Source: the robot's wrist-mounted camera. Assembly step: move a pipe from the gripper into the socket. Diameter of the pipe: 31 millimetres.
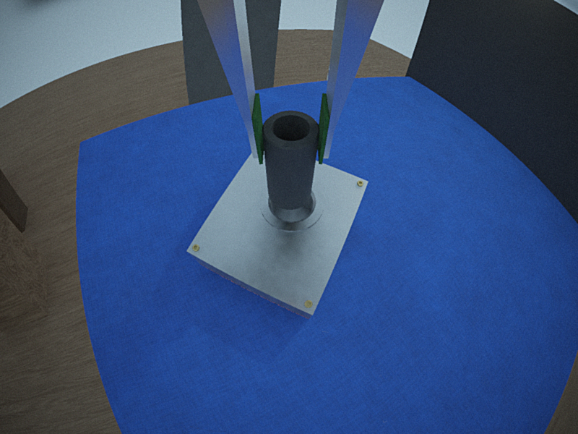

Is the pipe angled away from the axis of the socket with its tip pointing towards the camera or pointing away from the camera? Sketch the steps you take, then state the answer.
If it were straight, the pipe would be seen about 32° from end-on
It's seen about 34° from end-on
Its rear end leans 34 - 32 = 2° away from the camera, so its tip points towards the camera
Answer: towards

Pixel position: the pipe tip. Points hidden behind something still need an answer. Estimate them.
(289, 191)

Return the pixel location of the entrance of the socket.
(292, 201)

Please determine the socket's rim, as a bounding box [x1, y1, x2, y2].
[270, 183, 313, 220]

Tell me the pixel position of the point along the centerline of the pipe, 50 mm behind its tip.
(290, 142)

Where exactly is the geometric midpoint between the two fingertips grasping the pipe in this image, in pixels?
(290, 151)

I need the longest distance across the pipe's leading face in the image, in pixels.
43 px

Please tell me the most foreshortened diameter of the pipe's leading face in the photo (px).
36 px

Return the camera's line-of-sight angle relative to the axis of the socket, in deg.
30°

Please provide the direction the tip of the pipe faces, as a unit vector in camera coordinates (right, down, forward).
[-0.02, 0.48, 0.88]

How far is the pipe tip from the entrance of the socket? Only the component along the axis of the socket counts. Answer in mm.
10.7 mm

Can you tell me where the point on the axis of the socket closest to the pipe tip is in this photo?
(292, 193)

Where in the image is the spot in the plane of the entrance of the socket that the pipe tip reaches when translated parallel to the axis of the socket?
(289, 198)

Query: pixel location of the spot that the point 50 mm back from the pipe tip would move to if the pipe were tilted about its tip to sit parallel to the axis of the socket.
(289, 144)
